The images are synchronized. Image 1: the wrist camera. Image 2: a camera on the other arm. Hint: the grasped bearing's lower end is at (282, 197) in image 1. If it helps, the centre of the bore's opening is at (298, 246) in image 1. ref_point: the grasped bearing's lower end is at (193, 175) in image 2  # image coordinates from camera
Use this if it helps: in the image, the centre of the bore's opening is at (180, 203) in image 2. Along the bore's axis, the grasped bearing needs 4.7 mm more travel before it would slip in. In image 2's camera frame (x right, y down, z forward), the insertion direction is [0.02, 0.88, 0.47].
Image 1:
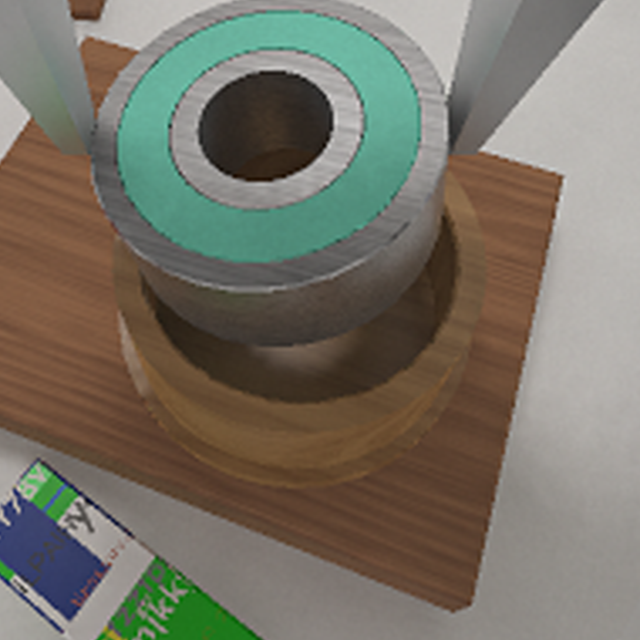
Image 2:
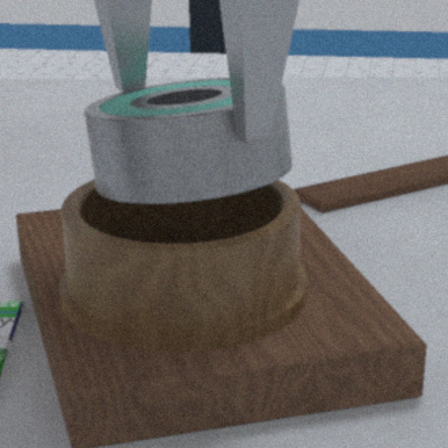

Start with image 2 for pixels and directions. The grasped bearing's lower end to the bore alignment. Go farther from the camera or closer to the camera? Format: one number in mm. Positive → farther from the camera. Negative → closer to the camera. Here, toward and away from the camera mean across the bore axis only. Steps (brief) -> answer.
Image 2: lower end at (193, 175), bore at (180, 203)
Image 1: lower end at (282, 197), bore at (298, 246)
Let g be the gap along the axis, d the offset away from image 2's camera, and s the offset to the right in image 2
s ≈ 3.1 mm
In image 2 it looks 6.1 mm out along the axis: 0.93 g + 0.36 d = 6.1
In image 1 it looks -2.7 mm across the axis (right is positive): -0.87 d + 0.49 s = -2.7
Solving: g = 4.7 mm, d = 4.8 mm
Answer: -4.8
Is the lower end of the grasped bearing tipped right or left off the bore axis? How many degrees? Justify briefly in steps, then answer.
Lower end at (193, 175)
10 mm back along its center line: (188, 131)
If it were straight, that would be at (192, 131)
The difference has a component of 4.3 px left
At about 4.53 px/mm, that's 4.3 / 4.53 = 0.9 mm
Its back end leans asin(0.9 / 10) = 5° that way, so its lower end points right
Answer: Right, 5 deg
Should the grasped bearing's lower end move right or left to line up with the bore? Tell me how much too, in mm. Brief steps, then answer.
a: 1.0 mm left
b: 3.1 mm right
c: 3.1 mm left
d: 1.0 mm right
Lower end at (193, 175), bore at (180, 203)
Gap along the axis ≈ 4.7 mm
Pushed straight in, it lands at (194, 194)
Its miss has a component of 13.7 px right
Scale that way ≈ 4.45 px/mm
Offset = 13.7 / 4.45 = 3.1 mm
Answer: c
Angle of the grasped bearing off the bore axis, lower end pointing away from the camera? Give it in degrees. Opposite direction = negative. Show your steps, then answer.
Lower end at (193, 175)
10 mm back along its center line: (188, 131)
If it were straight, that would be at (192, 131)
The difference has a component of 1.4 px farther from the camera
At about 1.39 px/mm, that's 1.4 / 1.39 = 1.0 mm
Its back end leans asin(1.0 / 10) = 6° that way, so its lower end points closer to the camera
Answer: -6
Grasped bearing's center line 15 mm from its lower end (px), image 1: (268, 136)
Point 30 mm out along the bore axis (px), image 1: (307, 115)
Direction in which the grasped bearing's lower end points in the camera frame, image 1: [0.14, 0.51, 0.85]
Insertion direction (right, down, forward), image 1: [0.00, 0.53, 0.85]
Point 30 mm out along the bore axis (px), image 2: (176, 68)
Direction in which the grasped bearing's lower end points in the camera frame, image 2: [0.12, 0.92, 0.38]
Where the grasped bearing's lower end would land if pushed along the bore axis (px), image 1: (282, 214)
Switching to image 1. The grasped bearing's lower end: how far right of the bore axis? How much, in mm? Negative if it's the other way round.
-2.6
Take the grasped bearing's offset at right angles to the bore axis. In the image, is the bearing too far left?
Yes
